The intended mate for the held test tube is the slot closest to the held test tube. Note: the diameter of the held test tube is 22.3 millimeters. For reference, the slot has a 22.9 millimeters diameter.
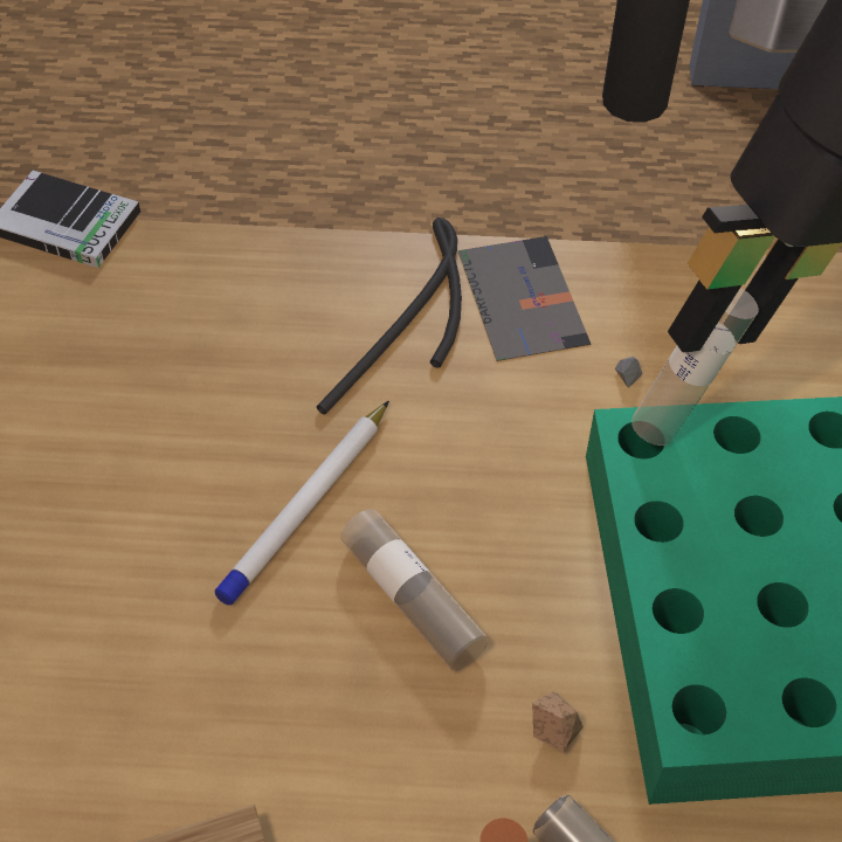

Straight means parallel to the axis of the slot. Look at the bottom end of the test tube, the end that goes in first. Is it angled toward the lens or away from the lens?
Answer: toward
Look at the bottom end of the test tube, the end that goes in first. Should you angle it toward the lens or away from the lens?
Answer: away
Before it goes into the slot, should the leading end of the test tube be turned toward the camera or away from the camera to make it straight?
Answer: away
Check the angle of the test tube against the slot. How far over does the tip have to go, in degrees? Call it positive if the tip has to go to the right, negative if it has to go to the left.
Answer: +14°
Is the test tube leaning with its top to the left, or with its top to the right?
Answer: Top to the right
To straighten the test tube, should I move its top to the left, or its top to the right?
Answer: Top to the left
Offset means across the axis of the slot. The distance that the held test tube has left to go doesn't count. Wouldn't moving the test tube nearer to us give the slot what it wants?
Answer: Yes
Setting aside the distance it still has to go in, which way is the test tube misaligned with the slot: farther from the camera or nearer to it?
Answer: Farther
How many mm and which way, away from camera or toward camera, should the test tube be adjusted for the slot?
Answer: 4 mm toward the camera.
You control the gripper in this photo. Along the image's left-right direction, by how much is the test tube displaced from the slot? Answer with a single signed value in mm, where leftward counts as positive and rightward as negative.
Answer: -4 mm
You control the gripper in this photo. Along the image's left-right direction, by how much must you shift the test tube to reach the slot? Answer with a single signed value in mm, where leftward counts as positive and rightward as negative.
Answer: +4 mm
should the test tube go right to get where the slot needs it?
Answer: no
